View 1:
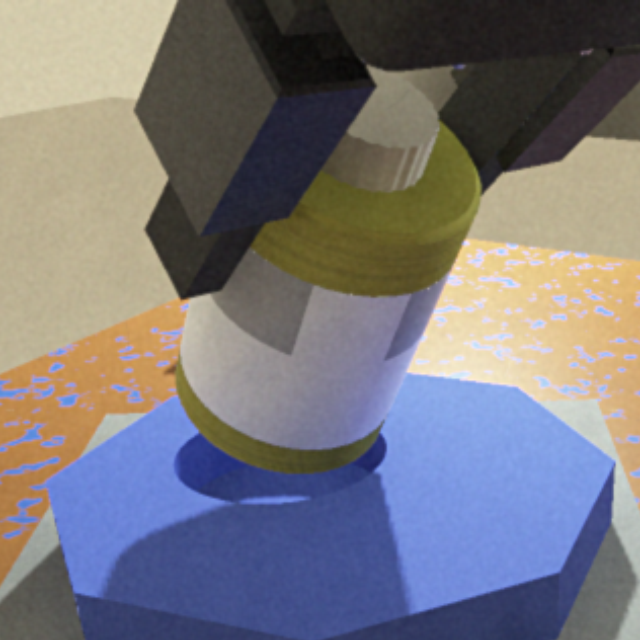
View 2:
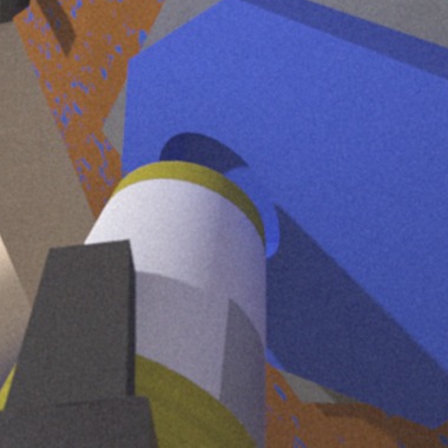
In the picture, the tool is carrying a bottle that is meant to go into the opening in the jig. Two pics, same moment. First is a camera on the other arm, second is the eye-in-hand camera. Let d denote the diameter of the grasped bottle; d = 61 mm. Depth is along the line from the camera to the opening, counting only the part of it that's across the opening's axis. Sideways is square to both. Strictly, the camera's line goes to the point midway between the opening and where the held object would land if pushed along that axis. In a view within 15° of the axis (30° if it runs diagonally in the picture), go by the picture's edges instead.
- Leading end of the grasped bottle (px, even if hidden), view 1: [282, 394]
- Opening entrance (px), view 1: [282, 452]
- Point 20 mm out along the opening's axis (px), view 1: [275, 391]
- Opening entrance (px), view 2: [211, 200]
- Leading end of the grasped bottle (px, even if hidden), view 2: [184, 224]
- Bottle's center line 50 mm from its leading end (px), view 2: [150, 348]
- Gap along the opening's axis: 19.3 mm
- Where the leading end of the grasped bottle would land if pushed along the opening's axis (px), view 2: [214, 199]
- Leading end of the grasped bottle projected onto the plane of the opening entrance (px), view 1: [288, 453]
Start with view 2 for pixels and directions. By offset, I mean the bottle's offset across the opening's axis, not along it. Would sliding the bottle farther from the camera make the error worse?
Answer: No
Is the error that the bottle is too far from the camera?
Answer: No
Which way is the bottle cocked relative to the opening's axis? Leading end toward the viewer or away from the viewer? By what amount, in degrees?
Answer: Away, 21 deg
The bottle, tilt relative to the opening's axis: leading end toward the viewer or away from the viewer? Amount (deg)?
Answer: Away, 21 deg
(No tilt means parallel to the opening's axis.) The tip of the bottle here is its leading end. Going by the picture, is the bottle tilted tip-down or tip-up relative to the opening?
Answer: tip-up
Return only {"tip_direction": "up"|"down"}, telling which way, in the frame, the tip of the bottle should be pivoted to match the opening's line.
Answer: {"tip_direction": "down"}
